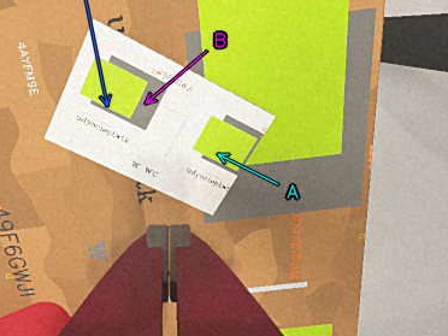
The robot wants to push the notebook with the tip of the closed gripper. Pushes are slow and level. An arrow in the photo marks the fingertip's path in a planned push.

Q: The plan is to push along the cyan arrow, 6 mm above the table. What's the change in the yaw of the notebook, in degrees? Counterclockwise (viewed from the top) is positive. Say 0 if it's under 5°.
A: 0

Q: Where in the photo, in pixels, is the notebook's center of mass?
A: (159, 125)

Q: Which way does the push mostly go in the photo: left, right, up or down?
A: left

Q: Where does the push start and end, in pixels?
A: From (278, 184) to (218, 154)
